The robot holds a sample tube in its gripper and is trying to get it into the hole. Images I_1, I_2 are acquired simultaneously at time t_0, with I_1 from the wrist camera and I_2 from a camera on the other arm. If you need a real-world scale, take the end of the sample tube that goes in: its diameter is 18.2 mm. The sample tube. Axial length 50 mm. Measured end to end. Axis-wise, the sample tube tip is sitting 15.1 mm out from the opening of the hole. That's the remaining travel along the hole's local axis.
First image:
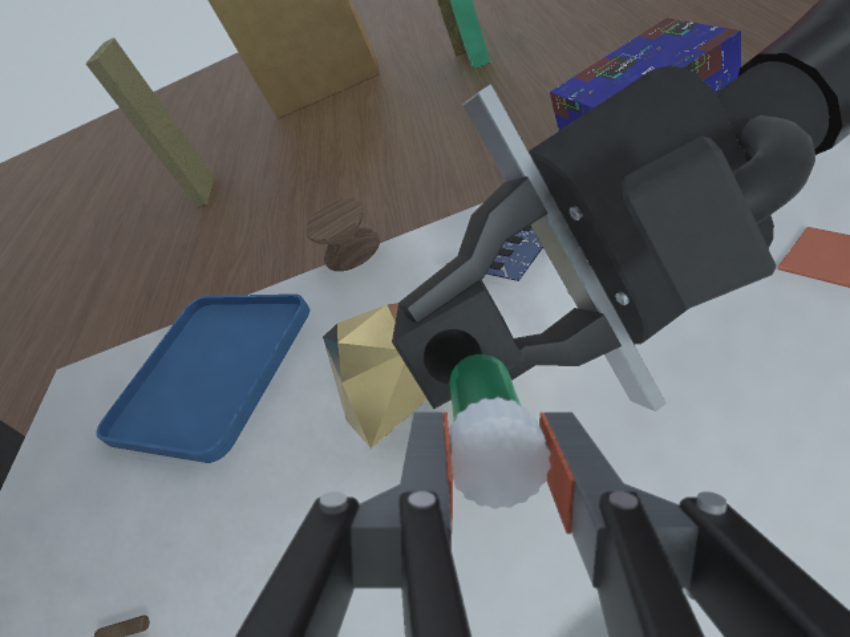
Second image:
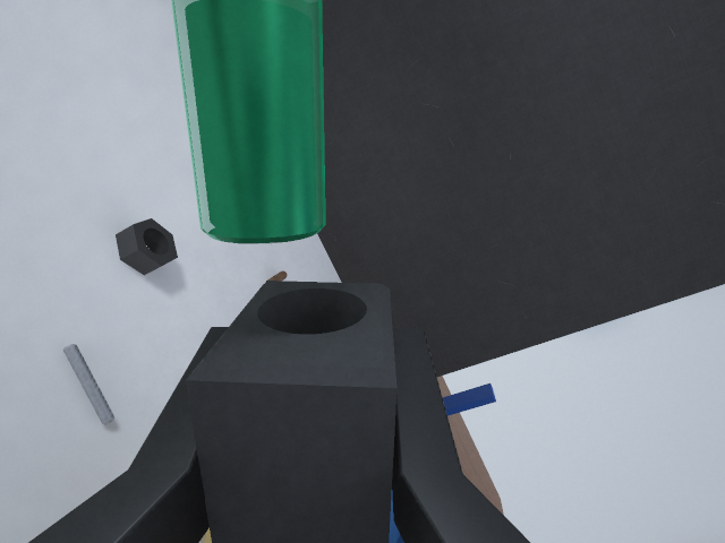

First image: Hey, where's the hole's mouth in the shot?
(452, 357)
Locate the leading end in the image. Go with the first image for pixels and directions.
(479, 381)
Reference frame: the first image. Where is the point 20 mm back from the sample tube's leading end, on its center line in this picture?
(486, 408)
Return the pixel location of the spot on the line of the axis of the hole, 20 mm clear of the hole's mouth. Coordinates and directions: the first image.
(455, 379)
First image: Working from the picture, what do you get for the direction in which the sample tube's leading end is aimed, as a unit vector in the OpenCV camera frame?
[0.00, -0.26, 0.96]
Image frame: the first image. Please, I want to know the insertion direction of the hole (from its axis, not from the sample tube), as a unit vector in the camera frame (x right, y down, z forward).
[0.00, -0.26, 0.96]
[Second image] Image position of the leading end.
(265, 230)
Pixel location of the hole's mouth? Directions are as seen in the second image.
(313, 308)
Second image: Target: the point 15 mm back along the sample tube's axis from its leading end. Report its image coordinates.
(258, 124)
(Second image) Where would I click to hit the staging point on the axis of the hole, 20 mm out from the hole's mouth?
(309, 194)
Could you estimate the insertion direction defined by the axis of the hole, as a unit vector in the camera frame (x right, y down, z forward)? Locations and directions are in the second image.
[-0.01, 0.95, 0.33]
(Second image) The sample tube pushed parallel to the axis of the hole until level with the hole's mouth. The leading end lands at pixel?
(272, 320)
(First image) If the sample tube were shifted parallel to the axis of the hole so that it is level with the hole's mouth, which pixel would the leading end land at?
(475, 364)
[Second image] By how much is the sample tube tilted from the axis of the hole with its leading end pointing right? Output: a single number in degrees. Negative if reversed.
0.0
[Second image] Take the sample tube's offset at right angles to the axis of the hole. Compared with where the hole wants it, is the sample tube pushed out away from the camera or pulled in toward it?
Pulled in
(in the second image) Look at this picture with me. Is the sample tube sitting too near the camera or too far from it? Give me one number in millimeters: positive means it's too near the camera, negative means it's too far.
+3.7 mm
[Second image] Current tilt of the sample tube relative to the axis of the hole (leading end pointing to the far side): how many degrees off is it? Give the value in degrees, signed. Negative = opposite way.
0.0
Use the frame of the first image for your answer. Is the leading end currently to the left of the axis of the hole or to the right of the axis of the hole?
right
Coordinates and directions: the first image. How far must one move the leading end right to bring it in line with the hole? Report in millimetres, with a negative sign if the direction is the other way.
-6.8
